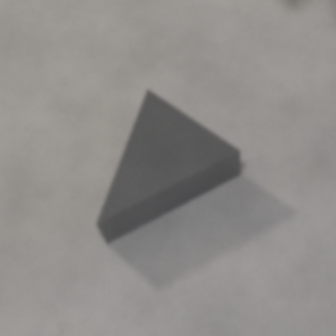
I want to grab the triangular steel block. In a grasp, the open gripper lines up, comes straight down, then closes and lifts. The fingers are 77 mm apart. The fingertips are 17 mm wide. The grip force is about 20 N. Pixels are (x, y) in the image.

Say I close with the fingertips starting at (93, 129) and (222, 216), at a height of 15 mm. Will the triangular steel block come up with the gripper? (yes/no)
yes
